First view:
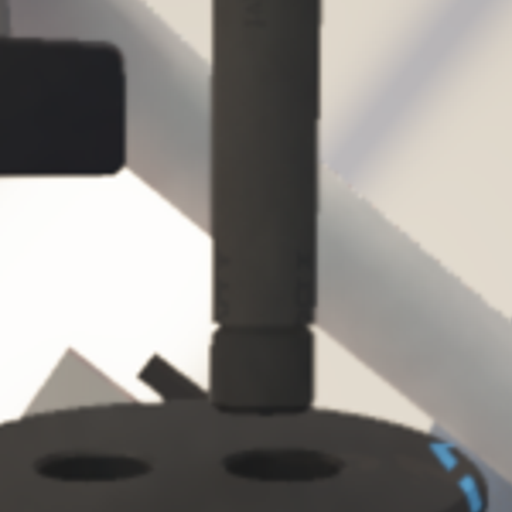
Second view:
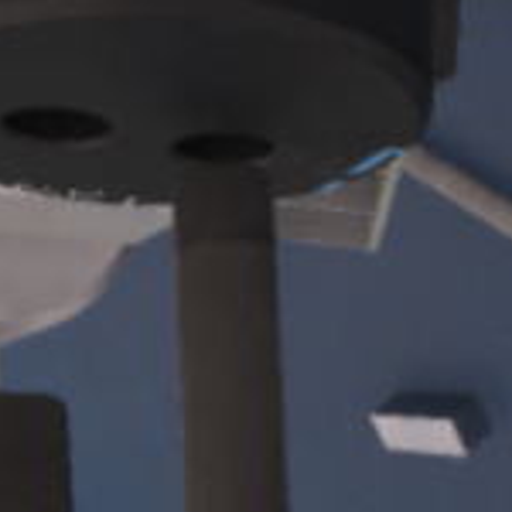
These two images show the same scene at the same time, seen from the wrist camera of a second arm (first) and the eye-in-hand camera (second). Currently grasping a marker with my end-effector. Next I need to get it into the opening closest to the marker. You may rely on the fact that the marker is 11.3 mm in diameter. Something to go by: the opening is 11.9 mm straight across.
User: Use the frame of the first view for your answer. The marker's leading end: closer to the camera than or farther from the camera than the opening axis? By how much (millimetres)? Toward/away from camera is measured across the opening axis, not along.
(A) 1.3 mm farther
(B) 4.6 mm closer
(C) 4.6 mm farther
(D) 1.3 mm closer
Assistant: C

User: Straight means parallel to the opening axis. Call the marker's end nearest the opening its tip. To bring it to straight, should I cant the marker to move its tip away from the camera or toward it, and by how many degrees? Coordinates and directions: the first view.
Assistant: Tip away from the camera, 7°

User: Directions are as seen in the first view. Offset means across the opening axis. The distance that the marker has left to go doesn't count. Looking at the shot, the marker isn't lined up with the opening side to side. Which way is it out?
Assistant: Left

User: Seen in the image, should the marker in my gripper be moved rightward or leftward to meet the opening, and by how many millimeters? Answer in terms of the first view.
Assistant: Rightward, 2.3 mm
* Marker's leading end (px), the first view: (261, 410)
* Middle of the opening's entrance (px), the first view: (282, 464)
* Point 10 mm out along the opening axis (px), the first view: (284, 369)
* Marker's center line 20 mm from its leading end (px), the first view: (263, 220)
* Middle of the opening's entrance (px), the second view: (223, 152)
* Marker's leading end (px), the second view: (222, 178)
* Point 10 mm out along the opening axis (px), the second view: (223, 238)
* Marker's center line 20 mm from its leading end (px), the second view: (230, 354)
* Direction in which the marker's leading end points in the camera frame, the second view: [-0.05, -1.00, 0.09]
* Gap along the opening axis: 4.6 mm
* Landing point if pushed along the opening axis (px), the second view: (222, 137)
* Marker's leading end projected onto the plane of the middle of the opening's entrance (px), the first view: (261, 452)

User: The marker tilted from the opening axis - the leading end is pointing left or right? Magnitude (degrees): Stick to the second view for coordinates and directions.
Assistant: 3° left
